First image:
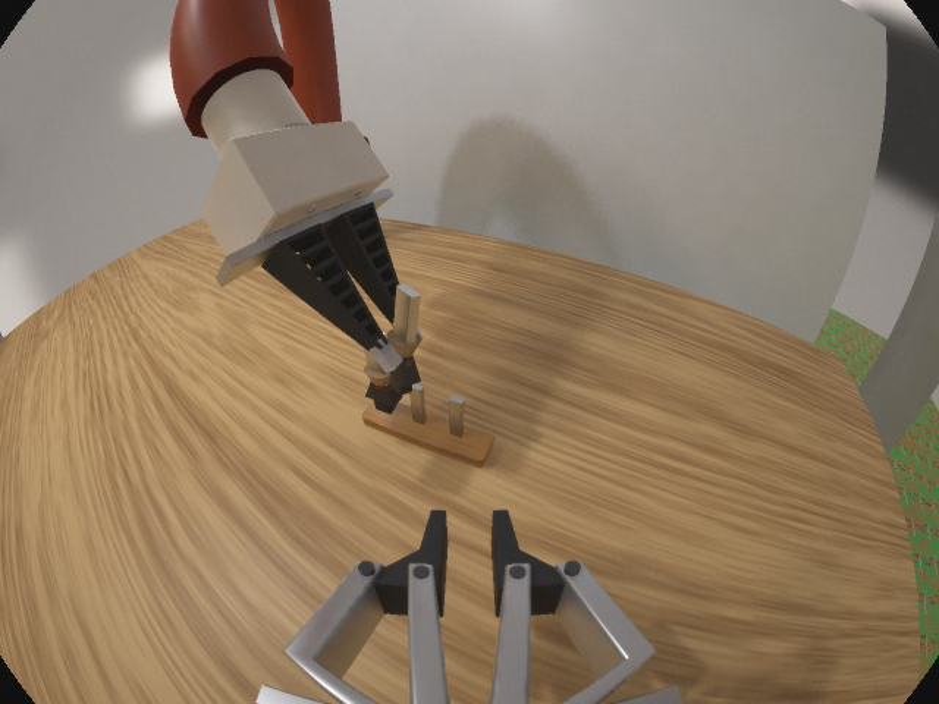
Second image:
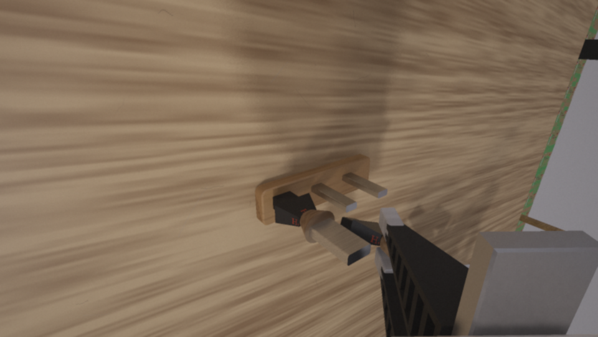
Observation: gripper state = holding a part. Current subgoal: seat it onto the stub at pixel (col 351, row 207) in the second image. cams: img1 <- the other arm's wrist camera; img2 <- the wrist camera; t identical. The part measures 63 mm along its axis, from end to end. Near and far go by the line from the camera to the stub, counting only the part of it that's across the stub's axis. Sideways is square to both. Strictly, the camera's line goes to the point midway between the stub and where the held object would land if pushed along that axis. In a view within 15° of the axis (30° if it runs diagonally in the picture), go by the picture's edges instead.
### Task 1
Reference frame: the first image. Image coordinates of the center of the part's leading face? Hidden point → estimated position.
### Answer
[400, 387]
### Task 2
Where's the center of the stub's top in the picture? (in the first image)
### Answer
[416, 386]
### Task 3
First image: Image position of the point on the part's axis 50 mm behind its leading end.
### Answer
[406, 313]
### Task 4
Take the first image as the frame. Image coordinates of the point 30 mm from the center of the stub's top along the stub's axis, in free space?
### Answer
[412, 346]
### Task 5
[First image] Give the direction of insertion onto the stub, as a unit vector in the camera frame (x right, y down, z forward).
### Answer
[-0.03, 0.80, 0.60]
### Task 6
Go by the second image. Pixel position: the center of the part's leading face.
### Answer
[346, 224]
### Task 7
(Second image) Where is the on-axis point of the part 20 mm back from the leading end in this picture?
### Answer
[376, 236]
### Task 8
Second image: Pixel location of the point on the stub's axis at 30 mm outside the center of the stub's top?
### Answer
[394, 231]
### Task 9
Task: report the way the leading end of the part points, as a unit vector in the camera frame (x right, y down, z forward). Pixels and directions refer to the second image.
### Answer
[-0.67, -0.19, 0.72]
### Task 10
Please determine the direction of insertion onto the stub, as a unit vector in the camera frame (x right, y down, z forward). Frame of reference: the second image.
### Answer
[-0.60, -0.32, 0.74]
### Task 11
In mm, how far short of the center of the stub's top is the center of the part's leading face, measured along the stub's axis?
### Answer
2.8 mm
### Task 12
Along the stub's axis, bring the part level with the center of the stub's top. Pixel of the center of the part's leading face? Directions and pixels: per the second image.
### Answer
[343, 222]
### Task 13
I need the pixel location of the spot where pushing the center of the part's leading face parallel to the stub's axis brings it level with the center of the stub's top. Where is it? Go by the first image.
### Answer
[401, 391]
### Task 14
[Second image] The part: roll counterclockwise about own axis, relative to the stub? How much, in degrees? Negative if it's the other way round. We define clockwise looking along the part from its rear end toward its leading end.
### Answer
-27
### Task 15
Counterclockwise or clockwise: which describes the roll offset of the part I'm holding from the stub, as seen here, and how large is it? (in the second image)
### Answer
Clockwise, 27°.
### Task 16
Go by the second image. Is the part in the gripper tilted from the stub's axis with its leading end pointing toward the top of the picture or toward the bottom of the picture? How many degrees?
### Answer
down, 9°
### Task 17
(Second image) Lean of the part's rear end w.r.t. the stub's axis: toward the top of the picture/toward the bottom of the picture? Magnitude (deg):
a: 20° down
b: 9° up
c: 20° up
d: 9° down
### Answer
b
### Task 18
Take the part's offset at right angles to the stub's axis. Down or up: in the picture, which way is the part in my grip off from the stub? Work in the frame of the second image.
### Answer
down
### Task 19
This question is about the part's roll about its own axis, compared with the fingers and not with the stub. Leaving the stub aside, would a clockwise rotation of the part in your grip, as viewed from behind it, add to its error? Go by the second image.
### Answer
Yes
